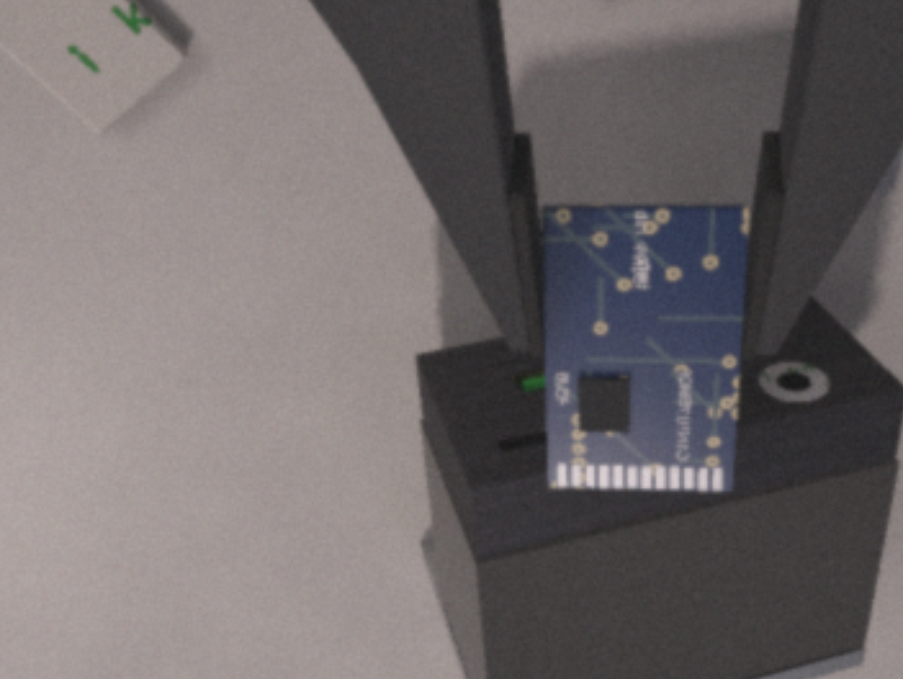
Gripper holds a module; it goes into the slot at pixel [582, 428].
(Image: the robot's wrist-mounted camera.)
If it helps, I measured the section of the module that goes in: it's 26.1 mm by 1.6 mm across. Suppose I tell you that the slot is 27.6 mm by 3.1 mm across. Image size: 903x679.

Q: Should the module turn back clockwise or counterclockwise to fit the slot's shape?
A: counterclockwise

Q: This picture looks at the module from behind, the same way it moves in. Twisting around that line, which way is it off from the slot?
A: Clockwise.

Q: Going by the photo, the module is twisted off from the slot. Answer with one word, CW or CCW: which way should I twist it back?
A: CCW

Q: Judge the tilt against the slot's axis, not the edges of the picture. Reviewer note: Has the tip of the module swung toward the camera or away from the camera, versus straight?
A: The tip has swung 8° toward the camera.

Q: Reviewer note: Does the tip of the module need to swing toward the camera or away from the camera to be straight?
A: The tip needs to swing 8° away from the camera.

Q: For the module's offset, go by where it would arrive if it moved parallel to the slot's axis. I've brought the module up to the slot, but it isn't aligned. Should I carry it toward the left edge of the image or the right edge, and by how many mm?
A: The left edge, 8.6 mm

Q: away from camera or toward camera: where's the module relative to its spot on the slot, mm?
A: toward camera, 18.3 mm

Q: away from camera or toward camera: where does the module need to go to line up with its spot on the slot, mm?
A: away from camera, 18.3 mm
